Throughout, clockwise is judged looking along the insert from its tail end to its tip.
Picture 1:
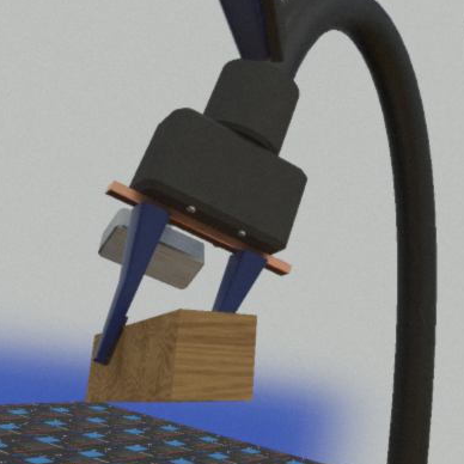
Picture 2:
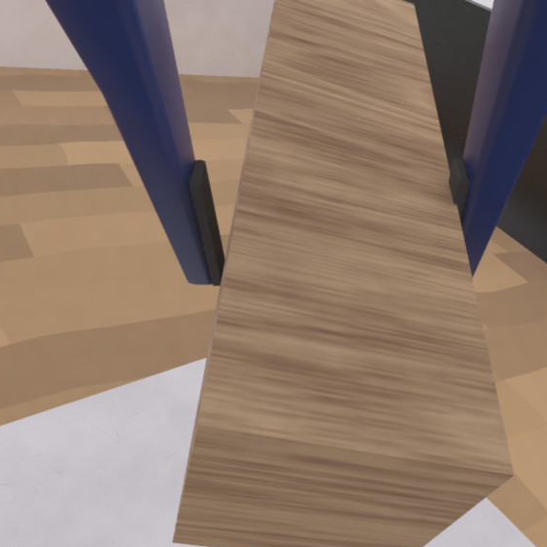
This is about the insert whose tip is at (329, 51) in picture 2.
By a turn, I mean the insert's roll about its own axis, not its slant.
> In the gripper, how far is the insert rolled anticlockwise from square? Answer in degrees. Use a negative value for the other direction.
-17
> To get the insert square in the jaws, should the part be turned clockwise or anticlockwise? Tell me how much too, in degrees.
Anticlockwise, 17 degrees
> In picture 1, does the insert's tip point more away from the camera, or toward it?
Toward
